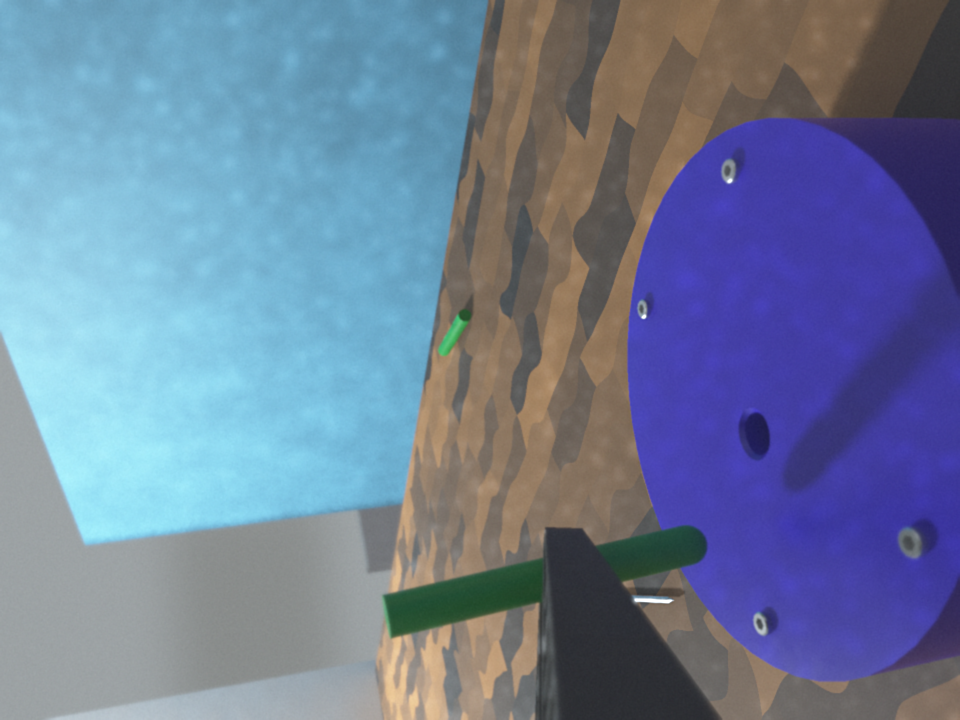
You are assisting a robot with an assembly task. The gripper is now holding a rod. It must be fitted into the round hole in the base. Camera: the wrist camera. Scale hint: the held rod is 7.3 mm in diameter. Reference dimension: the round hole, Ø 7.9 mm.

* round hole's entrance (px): (753, 434)
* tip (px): (704, 540)
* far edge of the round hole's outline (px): (741, 436)
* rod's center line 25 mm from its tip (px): (578, 570)
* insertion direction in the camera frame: [0.96, -0.08, 0.28]
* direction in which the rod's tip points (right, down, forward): [0.96, -0.16, 0.23]
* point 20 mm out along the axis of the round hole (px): (654, 446)
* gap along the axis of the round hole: 8.6 mm
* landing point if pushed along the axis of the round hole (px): (744, 534)
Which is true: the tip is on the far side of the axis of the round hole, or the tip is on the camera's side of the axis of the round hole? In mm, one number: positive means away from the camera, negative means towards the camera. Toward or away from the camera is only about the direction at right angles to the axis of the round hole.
+9.2
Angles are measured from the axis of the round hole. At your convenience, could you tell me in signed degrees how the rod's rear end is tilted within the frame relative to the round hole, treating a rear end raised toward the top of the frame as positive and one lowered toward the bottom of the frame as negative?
-4°
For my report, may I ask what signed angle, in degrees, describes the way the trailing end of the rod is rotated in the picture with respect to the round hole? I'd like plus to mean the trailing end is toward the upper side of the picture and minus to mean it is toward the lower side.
-4°
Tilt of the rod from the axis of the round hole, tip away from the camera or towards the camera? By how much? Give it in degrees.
4° towards
